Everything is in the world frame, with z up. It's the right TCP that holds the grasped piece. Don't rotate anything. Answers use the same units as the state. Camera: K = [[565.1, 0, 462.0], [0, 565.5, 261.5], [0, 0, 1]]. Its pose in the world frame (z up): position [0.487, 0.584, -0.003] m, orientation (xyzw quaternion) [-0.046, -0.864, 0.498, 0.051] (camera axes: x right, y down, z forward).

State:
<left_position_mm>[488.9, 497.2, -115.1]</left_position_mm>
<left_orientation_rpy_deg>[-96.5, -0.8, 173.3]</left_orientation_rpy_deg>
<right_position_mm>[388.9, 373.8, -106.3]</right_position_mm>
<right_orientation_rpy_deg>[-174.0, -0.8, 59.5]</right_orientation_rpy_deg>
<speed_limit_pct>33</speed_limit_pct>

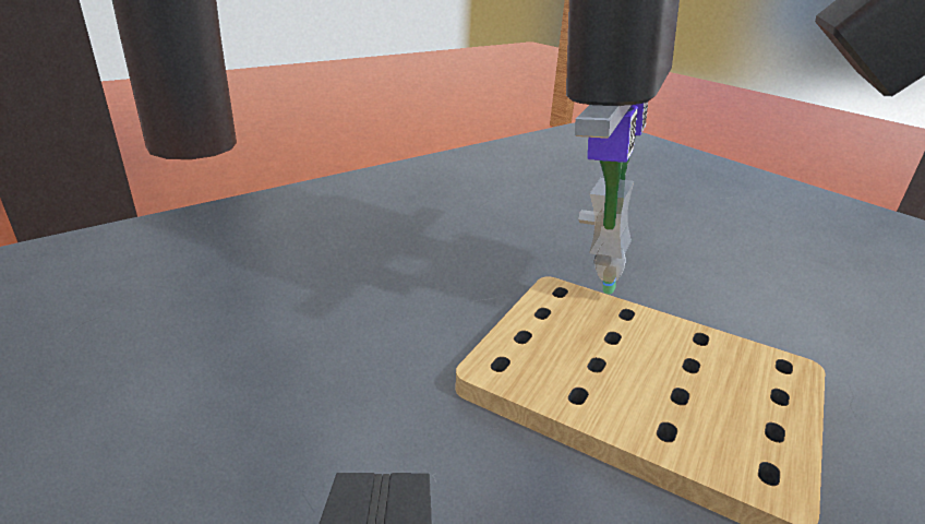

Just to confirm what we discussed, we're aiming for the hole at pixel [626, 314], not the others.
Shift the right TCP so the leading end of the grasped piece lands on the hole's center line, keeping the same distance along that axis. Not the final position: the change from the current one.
[-4.7, 13.0, 0.0]
